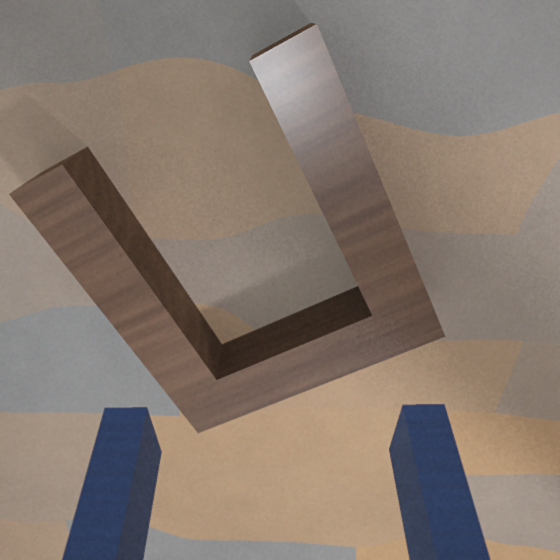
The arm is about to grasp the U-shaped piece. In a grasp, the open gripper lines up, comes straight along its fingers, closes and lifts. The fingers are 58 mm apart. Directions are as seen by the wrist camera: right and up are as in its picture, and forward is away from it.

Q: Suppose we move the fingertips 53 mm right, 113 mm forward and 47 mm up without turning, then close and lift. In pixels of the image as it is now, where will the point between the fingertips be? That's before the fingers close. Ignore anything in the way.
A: (389, 255)

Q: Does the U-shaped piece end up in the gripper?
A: Yes.

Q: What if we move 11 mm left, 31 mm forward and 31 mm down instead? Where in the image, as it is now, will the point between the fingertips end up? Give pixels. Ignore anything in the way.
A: (238, 500)

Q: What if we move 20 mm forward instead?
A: (276, 408)
